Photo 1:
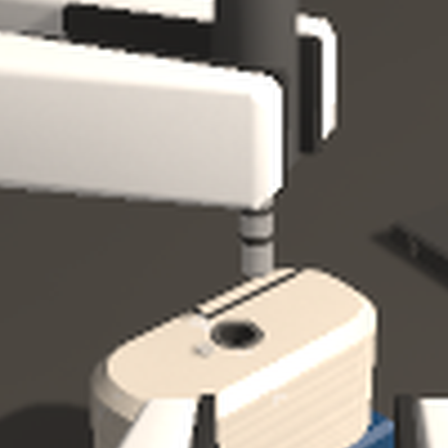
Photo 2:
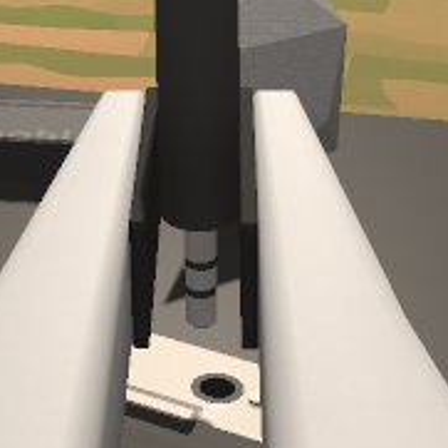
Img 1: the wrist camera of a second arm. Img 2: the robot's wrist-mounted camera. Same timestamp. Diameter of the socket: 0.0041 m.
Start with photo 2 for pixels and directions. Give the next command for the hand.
Tilt the held plug's rear end 3° right and 3° away from the camera, pivoting on its tip. Move the held plug 2.1 mm right and 1.4 mm toward the camera. Then push it straight in.
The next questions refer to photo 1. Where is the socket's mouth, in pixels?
[236, 334]
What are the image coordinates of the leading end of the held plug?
[256, 272]
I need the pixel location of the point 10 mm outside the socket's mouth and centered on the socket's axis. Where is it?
[238, 258]
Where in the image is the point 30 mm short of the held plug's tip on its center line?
[255, 16]
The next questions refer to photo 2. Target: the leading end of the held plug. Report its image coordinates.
[201, 322]
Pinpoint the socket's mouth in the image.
[217, 388]
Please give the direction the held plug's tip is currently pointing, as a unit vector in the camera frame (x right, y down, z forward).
[0.04, 0.94, 0.34]
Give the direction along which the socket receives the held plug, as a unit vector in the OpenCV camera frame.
[-0.01, 0.95, 0.30]
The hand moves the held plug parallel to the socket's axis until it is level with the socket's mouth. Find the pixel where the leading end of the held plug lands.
[199, 380]
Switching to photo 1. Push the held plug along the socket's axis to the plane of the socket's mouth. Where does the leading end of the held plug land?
[255, 328]
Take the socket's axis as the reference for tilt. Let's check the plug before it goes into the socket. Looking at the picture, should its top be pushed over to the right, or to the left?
Right
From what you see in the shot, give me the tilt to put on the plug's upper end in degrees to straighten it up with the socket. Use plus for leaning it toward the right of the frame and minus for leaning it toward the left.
2°
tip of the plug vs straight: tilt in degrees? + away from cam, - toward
-3°
